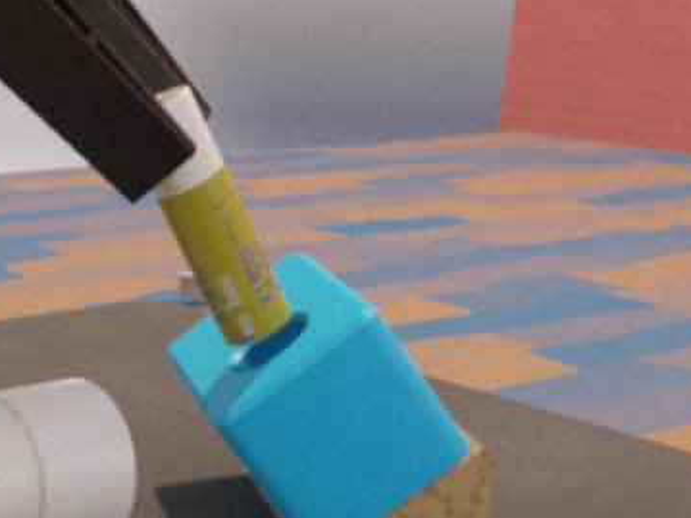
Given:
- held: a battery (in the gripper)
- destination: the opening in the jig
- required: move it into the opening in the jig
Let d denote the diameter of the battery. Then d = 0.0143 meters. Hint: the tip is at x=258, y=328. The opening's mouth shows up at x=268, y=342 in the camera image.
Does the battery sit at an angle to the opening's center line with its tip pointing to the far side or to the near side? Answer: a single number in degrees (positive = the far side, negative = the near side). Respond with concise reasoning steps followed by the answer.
If it were straight, the battery would be seen about 71° from end-on
It's seen about 71° from end-on
Its tail end leans 71 - 71 = 0°
Final answer: 0
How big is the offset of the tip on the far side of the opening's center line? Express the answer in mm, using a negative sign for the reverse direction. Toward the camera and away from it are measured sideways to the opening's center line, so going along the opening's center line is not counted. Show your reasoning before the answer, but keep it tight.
Tip at x=258, y=328, opening at x=268, y=342
Gap along the axis ≈ 3.6 mm
Pushed straight in, it lands at x=268, y=342
Its miss has a component of 0.0 px to the near side
Scale that way ≈ 1.64 px/mm
Offset = 0.0 / 1.64 = 0.0 mm
Final answer: 0.0
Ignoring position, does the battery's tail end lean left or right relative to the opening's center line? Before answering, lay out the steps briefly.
Tip at x=258, y=328
30 mm back along its center line: x=197, y=197
If it were straight, that would be at x=173, y=211
The difference has a component of 27.3 px right
At about 5.28 px/mm, that's 27.3 / 5.28 = 5.2 mm
Its tail end leans asin(5.2 / 30) = 10° that way, so its tip points left
Final answer: right
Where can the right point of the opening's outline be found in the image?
x=303, y=317
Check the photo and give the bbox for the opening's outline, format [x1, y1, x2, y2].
[233, 315, 304, 369]
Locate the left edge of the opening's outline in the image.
x=234, y=367
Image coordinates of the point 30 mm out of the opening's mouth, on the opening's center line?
x=184, y=225
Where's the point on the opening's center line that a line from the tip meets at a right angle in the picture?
x=259, y=328
